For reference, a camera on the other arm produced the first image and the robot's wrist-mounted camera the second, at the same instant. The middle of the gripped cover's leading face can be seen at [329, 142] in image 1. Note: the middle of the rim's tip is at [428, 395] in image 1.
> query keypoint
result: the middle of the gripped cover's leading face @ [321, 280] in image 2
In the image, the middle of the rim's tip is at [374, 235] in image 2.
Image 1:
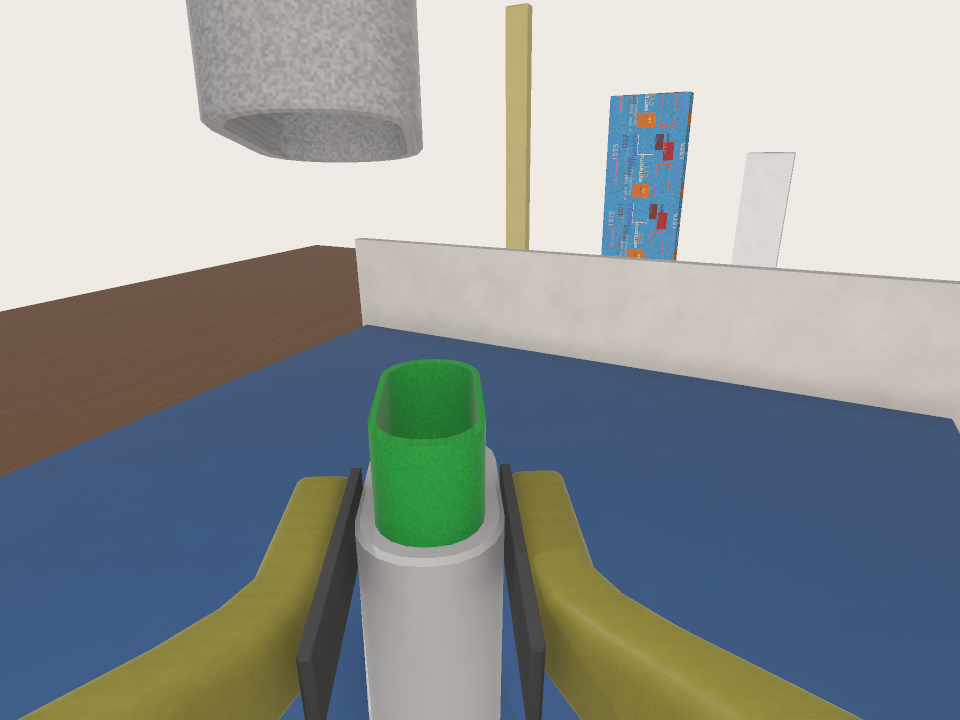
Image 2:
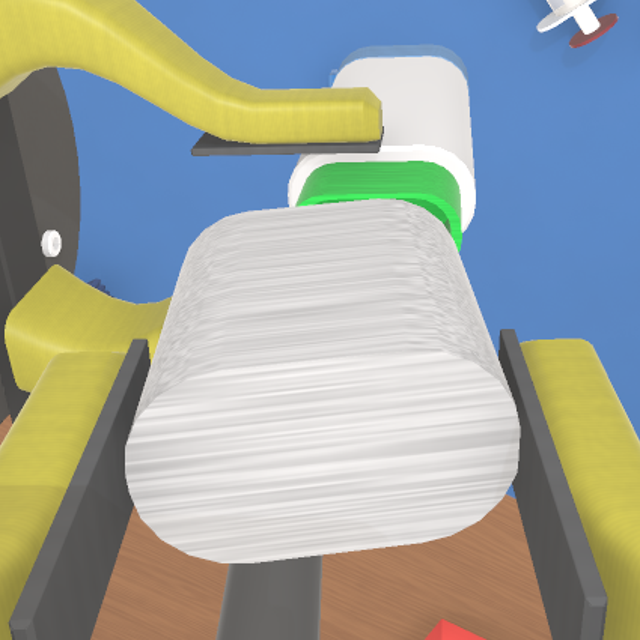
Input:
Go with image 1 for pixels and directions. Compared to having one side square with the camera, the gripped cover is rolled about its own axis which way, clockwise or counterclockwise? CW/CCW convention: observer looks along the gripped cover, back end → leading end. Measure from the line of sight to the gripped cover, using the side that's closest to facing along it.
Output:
Clockwise

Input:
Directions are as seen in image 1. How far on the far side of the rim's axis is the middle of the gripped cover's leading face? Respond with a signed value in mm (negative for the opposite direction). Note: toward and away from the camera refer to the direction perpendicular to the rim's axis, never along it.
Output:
-1.8

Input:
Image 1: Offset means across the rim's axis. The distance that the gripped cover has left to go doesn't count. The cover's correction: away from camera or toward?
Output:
Away from the camera.

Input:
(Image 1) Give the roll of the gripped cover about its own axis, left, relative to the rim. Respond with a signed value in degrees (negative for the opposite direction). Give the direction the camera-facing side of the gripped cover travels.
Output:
-1

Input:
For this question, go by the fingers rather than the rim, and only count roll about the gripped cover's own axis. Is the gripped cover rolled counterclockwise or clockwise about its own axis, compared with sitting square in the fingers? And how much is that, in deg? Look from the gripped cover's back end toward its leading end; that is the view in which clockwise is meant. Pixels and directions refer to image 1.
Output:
Counterclockwise, 4 deg

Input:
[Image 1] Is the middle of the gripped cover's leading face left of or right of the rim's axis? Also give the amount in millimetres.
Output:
Left, 8.7 mm

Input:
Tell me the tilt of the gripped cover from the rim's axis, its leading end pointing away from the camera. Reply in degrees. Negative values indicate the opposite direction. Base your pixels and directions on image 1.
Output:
-9

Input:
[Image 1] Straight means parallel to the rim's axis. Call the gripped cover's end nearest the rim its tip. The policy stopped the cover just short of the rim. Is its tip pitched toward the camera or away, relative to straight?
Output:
Its tip is pitched toward the camera.
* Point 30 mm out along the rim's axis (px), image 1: [419, 116]
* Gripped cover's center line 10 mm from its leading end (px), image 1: [320, 25]
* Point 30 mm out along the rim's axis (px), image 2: [351, 361]
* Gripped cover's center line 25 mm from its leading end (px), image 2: [325, 431]
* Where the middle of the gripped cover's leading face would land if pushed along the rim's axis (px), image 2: [350, 179]
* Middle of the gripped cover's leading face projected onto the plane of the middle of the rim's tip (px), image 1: [352, 407]

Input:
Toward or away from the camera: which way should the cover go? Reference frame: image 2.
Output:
Away from the camera

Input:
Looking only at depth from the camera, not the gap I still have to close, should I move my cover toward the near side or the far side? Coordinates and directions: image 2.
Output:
Toward the far side.
